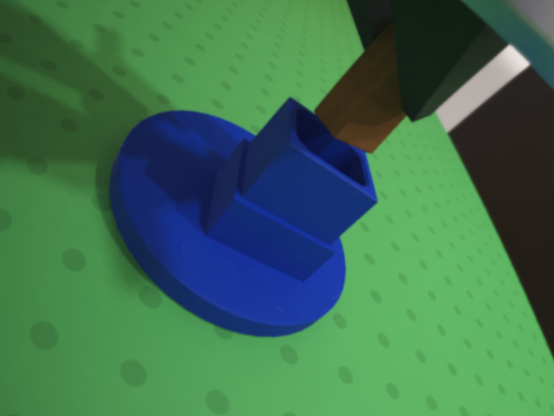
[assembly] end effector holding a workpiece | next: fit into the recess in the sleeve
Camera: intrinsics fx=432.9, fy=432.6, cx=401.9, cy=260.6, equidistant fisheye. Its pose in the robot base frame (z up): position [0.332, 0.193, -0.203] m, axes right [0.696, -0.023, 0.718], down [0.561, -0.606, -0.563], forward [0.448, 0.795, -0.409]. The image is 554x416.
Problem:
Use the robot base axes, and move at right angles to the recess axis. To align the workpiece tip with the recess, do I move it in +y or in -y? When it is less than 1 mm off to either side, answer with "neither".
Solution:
neither
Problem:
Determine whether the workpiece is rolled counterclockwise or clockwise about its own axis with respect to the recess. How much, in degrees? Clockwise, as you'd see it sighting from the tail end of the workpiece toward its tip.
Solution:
counterclockwise, 25 degrees
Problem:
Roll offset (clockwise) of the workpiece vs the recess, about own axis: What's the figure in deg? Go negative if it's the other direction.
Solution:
-25
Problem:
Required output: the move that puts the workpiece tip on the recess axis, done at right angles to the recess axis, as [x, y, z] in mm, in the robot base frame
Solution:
[0.8, 0.3, 0.0]
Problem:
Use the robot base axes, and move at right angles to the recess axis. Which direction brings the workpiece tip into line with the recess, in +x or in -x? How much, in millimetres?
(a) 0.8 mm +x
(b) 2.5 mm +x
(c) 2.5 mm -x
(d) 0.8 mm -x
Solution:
a
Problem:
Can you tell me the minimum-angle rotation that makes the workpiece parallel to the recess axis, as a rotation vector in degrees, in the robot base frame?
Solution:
[6, 3, 0]
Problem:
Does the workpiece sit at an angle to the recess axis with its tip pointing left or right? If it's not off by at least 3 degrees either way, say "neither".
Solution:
right
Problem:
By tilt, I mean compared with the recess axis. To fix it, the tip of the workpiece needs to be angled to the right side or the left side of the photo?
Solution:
It needs to be angled to the left side.
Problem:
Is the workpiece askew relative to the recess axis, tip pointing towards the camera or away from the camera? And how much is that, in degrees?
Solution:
towards, 5 degrees
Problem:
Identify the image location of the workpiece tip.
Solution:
(342, 133)
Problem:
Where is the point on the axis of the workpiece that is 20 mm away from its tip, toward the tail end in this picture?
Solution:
(392, 77)
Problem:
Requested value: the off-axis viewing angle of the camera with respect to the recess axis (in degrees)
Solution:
69 degrees
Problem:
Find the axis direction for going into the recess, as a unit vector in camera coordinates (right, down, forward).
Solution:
[-0.72, 0.56, 0.41]
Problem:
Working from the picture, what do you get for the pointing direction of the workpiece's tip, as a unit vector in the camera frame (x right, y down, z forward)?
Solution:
[-0.67, 0.65, 0.35]
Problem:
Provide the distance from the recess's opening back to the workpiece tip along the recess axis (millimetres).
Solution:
4.8 mm
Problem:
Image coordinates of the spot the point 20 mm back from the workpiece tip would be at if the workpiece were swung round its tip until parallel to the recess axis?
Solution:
(395, 81)
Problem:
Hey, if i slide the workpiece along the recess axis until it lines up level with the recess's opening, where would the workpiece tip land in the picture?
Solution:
(330, 145)
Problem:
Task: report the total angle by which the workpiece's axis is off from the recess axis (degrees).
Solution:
7 degrees
